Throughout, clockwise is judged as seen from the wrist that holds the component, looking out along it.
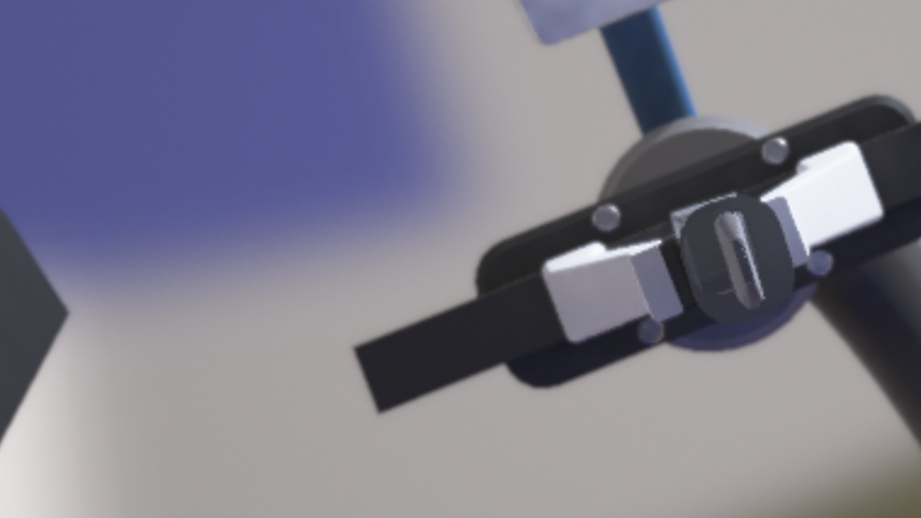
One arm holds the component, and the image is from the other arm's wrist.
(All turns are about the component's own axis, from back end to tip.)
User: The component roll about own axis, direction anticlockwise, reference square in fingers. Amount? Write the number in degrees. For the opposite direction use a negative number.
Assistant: 4.1

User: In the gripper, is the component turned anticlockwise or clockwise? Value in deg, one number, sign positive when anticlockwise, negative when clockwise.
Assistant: 4.1
